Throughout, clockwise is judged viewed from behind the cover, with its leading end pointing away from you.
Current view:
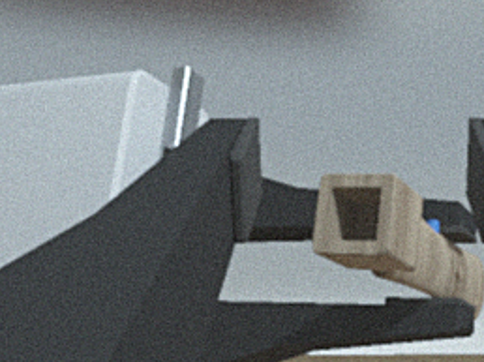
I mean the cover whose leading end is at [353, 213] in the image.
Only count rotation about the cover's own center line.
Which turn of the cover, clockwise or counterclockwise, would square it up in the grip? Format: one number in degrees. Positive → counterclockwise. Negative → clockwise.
-2
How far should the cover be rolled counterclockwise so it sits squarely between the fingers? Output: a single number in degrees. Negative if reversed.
-2
